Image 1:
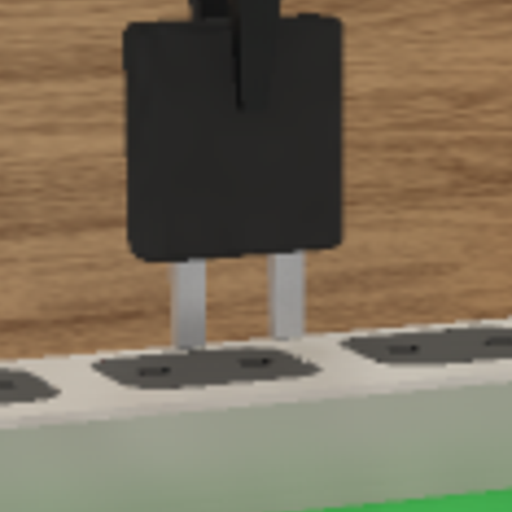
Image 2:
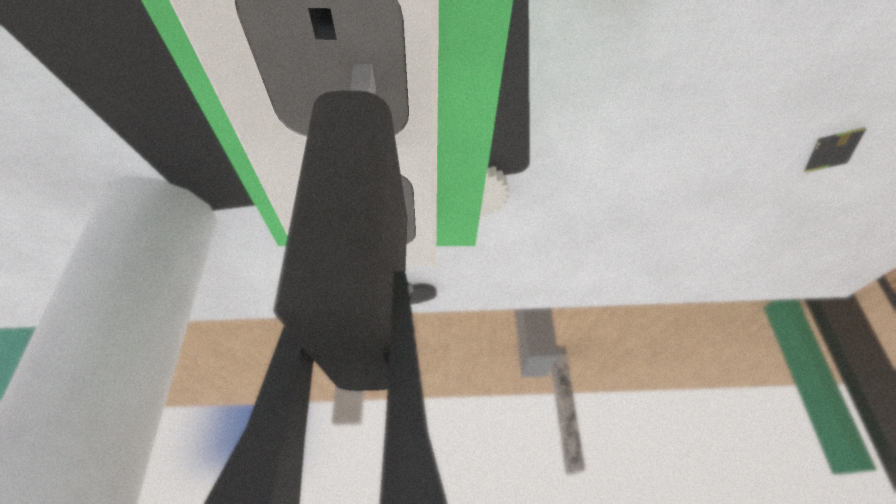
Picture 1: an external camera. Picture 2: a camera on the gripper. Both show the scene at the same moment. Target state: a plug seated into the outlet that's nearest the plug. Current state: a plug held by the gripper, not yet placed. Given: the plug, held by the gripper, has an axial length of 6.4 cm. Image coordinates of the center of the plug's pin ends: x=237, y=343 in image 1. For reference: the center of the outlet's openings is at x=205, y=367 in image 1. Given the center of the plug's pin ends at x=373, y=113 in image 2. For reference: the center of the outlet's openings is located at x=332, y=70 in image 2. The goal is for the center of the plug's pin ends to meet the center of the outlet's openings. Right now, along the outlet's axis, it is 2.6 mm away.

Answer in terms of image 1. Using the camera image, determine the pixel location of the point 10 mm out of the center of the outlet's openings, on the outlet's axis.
x=204, y=318
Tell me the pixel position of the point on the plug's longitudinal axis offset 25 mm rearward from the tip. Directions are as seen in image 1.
x=236, y=220
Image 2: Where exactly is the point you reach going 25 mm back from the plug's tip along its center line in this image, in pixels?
x=365, y=190
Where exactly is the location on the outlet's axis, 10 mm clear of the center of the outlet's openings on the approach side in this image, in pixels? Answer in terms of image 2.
x=327, y=98
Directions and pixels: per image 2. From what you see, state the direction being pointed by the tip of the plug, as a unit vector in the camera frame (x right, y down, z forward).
[-0.03, -0.86, 0.51]
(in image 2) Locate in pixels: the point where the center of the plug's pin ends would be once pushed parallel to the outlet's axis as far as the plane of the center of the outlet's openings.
x=373, y=106
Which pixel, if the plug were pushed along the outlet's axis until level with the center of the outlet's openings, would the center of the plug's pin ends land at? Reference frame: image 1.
x=237, y=355
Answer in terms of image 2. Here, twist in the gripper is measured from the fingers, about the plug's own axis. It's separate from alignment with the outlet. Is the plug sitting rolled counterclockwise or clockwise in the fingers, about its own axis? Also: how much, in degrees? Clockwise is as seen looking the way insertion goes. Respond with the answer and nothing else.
0 degrees
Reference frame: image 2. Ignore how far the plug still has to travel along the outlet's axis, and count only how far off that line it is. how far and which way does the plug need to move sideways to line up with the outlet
10.6 mm left
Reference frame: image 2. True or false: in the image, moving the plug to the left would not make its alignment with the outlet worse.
True
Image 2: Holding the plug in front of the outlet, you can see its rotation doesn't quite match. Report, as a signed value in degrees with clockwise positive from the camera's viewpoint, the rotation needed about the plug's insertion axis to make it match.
+2 degrees
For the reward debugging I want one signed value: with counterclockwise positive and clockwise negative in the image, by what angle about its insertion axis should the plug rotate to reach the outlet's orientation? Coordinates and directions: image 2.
-2°
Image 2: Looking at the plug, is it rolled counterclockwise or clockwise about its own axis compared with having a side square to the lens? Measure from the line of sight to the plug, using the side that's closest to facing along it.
counterclockwise
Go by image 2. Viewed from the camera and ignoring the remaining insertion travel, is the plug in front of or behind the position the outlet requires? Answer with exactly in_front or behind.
behind
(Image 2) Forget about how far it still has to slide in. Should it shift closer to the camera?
Yes
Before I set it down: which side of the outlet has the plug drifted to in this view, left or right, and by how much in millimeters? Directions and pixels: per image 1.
Right, 6.7 millimeters
